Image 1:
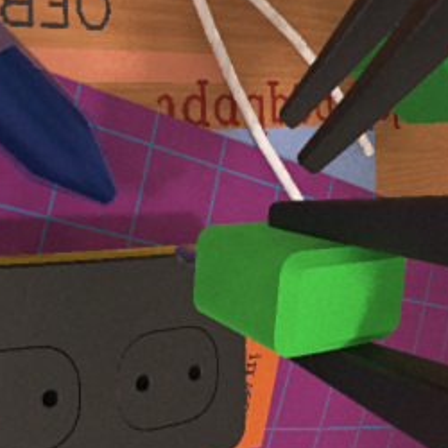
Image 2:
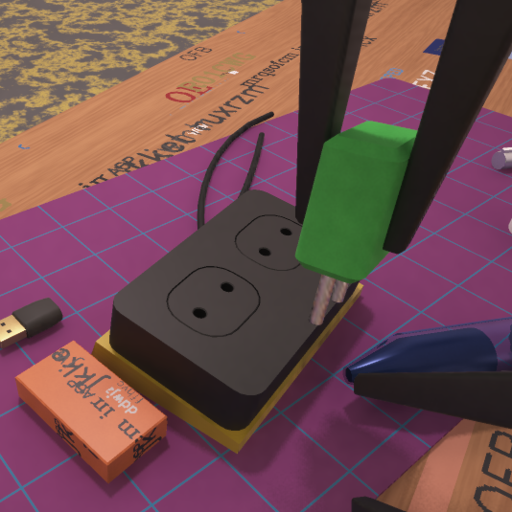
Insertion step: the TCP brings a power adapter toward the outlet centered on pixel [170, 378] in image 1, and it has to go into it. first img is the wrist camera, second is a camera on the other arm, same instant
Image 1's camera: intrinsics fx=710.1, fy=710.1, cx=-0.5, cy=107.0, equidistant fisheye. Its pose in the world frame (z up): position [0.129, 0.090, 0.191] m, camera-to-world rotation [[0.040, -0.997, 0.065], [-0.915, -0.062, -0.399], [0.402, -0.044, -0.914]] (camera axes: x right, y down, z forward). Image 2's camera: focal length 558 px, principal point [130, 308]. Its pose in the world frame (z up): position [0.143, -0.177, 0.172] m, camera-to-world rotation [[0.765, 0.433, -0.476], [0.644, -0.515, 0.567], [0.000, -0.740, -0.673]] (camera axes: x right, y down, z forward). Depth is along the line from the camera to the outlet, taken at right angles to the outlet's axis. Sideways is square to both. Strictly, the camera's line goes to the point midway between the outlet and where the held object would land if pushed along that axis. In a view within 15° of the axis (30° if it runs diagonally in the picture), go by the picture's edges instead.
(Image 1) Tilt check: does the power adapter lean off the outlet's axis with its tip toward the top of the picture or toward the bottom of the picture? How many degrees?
Up, 12°
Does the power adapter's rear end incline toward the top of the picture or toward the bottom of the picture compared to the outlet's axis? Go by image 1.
Down
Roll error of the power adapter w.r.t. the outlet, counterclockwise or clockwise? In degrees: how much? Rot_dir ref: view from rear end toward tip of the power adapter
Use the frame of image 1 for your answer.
0°
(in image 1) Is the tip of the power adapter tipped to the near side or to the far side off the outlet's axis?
Far side
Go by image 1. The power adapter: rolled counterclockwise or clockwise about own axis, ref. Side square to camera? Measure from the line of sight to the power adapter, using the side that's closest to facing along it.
Counterclockwise
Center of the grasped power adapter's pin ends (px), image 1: [213, 249]
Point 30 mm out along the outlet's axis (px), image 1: [240, 394]
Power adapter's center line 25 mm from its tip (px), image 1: [265, 269]
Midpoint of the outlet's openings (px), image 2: [214, 299]
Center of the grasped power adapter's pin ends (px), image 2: [326, 311]
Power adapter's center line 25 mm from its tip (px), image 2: [347, 240]
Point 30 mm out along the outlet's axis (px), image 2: [232, 238]
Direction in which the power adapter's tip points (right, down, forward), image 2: [-0.08, 0.85, 0.52]
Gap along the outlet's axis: 21.5 mm
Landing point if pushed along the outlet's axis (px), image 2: [304, 352]
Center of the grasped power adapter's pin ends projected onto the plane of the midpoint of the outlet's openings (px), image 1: [164, 249]
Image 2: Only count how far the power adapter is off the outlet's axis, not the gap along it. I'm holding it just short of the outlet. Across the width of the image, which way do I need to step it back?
To the left.
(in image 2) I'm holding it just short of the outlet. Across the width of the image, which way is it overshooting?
To the right.
